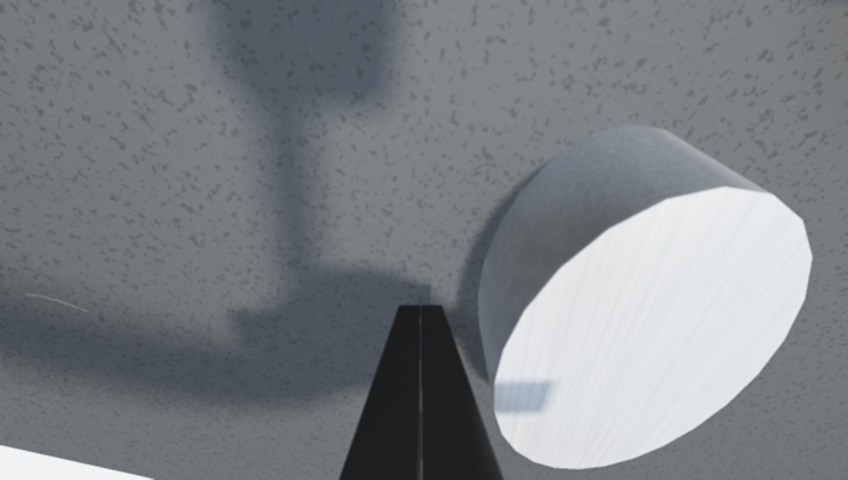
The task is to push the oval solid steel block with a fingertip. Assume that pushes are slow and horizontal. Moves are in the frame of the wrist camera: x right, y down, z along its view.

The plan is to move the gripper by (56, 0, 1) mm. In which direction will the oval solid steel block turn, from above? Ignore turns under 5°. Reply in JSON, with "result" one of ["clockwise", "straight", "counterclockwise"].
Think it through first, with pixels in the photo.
The push goes from (420, 313) to (571, 313).
In the photo, it goes mostly right.
The center of mass is at (599, 330). Projected to the push's height, it's at (592, 316).
The push's line passes through the center of mass.
Pushing right, through the center of mass, slides it with almost no turn.
Answer: {"result": "straight"}

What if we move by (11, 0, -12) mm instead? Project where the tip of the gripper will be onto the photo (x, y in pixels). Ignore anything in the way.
(453, 321)

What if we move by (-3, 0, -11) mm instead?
(411, 320)

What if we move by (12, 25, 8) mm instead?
(452, 375)
